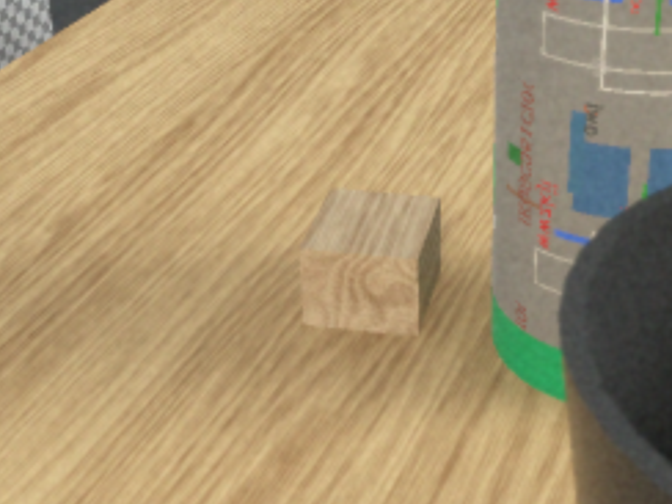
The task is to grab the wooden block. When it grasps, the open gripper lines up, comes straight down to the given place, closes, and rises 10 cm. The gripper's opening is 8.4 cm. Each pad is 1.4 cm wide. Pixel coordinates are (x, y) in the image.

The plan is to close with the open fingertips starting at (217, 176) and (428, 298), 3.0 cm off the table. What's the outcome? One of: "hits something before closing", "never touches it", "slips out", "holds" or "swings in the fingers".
never touches it
